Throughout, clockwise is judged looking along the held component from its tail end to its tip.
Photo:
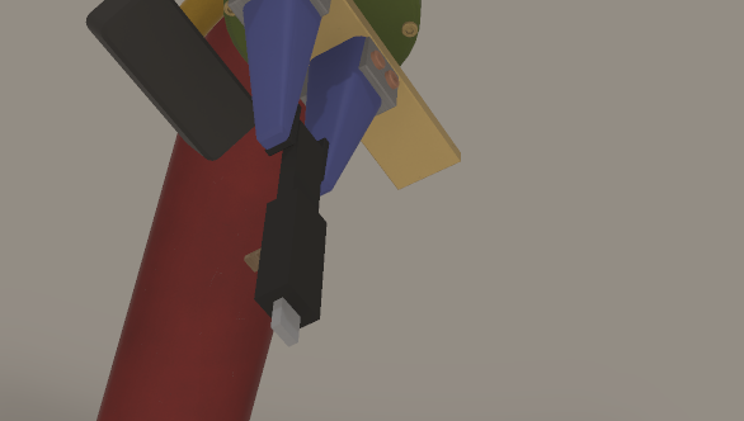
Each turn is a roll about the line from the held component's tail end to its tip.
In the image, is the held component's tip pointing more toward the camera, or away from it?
Toward
